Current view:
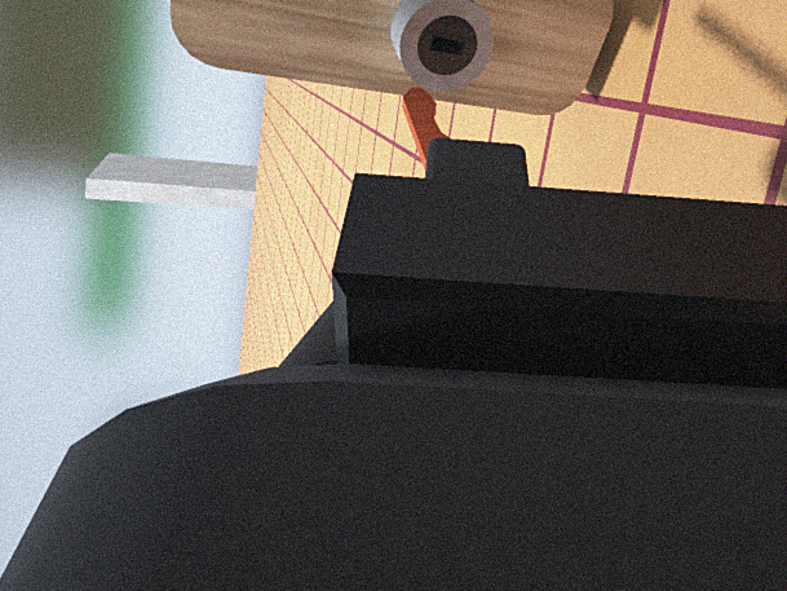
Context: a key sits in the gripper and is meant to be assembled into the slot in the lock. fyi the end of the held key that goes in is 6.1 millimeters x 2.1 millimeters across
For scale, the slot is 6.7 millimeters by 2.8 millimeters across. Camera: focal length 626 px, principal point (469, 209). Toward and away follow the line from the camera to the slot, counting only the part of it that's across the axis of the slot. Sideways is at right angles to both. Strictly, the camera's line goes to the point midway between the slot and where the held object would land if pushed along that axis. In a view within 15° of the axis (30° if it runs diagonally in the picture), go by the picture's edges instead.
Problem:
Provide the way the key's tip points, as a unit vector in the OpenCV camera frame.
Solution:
[-0.26, -0.64, 0.73]

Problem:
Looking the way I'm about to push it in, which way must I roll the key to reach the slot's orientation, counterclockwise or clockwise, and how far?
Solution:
Clockwise, 12°.

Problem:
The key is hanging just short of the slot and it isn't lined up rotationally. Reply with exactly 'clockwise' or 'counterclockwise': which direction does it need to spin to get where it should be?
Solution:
clockwise

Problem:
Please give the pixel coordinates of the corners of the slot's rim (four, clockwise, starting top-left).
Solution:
(433, 36), (465, 42), (461, 55), (429, 49)

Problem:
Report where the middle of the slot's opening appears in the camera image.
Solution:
(447, 46)

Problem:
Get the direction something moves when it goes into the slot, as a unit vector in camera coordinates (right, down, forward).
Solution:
[-0.28, -0.58, 0.77]

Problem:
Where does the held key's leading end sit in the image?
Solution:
(415, 92)

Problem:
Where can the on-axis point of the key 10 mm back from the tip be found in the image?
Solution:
(427, 122)

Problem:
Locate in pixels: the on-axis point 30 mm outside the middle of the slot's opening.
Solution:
(496, 118)

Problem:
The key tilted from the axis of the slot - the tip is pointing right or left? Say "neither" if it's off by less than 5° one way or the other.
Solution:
neither

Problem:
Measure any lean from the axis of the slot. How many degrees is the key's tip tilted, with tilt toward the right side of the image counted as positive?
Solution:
3°

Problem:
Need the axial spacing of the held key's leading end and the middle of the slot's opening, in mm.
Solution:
10.2

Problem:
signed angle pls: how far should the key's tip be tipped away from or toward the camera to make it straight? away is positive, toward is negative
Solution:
+3°

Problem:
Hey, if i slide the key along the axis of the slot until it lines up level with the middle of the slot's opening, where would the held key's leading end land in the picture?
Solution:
(404, 69)

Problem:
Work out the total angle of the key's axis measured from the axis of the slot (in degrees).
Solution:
4
